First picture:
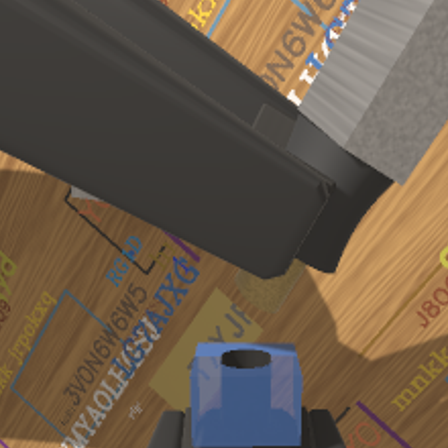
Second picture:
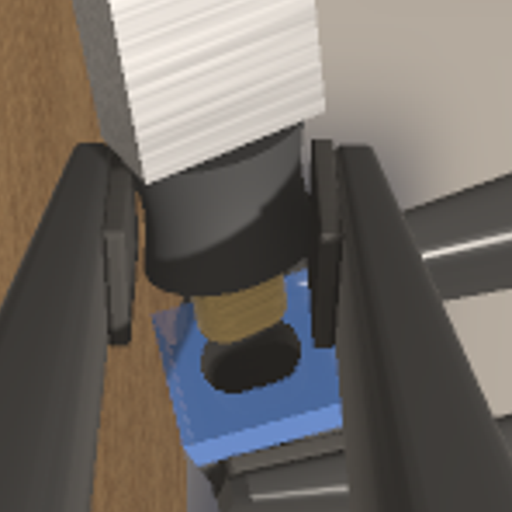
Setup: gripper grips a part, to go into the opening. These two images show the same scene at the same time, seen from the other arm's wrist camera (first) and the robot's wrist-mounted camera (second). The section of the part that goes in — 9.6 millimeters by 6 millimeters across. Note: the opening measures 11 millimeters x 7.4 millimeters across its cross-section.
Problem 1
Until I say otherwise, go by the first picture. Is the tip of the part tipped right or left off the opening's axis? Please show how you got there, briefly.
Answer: Tip at (254, 296)
30 mm back along its center line: (380, 92)
If it were straight, that would be at (254, 55)
The difference has a component of 124.6 px right
At about 8.03 px/mm, that's 124.6 / 8.03 = 15.5 mm
Its back end leans asin(15.5 / 30) = 31° that way, so its tip points left
Answer: left
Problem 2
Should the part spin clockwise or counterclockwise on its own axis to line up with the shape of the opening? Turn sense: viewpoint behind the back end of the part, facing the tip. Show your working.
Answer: Across its tip, its midline runs from (238, 288) to (271, 303)
Matched to the opening, that would run from (237, 285) to (272, 306)
So it's rolled about 18° counterclockwise
Answer: clockwise
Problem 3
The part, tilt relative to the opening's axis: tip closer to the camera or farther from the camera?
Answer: farther
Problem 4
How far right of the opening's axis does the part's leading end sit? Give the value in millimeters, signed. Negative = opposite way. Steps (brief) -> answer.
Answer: Tip at (254, 296), opening at (245, 358)
Gap along the axis ≈ 9.2 mm
Pushed straight in, it lands at (254, 359)
Its miss has a component of 9.0 px right
Scale that way ≈ 6.85 px/mm
Offset = 9.0 / 6.85 = 1.3 mm
Answer: 1.3
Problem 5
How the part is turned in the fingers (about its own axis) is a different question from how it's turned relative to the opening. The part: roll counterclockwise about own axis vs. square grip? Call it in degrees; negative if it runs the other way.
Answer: 28
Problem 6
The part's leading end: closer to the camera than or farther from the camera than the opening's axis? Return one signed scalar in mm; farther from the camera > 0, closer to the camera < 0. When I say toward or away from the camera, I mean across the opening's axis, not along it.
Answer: -0.6
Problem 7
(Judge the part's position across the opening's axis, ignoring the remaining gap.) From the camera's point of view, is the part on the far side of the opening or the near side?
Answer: The near side
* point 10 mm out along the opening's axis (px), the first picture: (245, 289)
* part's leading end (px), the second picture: (243, 316)
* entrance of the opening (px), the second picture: (250, 355)
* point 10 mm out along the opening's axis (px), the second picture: (239, 328)
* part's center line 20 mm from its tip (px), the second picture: (216, 151)
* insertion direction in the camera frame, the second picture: [0.17, 0.37, 0.91]
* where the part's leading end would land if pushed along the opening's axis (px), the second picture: (252, 342)
